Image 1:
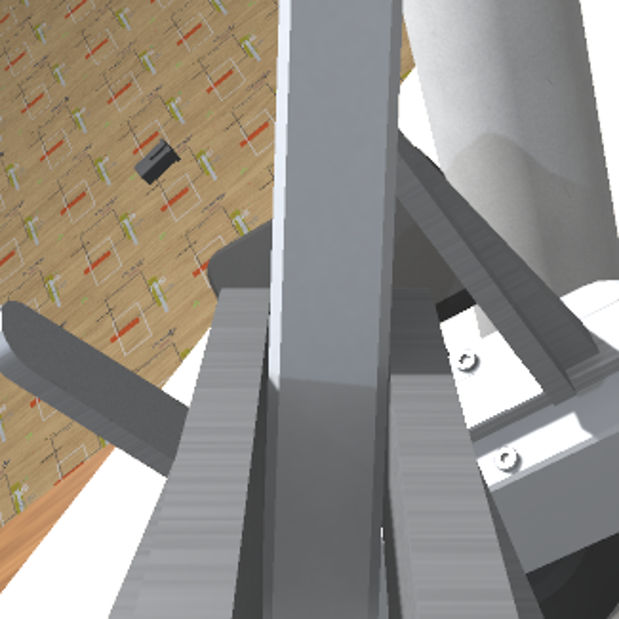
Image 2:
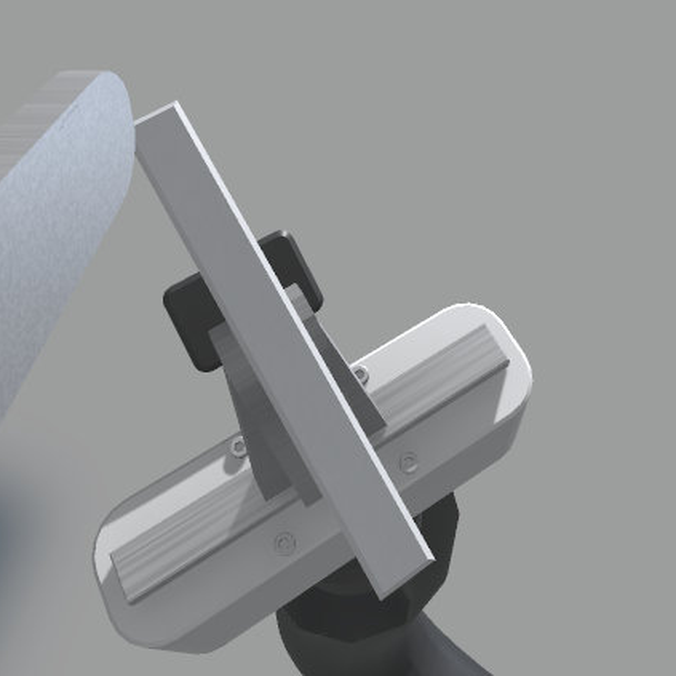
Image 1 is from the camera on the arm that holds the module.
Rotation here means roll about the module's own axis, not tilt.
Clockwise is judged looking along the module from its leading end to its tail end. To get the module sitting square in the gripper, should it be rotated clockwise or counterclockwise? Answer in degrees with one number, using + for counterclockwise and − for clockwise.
-2.0
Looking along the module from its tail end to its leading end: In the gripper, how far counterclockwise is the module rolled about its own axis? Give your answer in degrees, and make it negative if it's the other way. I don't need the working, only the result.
-2.0
